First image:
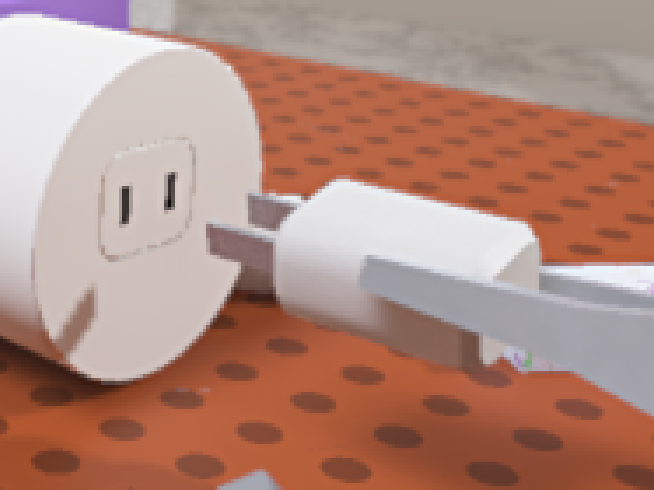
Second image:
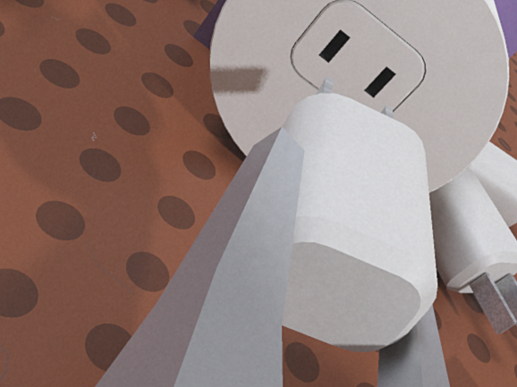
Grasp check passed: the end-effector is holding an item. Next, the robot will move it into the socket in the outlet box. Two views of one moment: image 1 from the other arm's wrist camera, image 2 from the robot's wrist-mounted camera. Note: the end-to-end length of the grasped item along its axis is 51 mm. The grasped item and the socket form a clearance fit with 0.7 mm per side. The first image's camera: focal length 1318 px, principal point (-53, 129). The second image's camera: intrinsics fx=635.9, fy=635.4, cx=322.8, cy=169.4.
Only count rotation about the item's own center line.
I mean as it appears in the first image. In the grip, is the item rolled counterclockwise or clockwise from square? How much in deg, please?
25° counterclockwise

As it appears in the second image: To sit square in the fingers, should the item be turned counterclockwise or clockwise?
clockwise

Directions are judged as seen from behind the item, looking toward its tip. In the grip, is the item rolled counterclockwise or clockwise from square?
counterclockwise
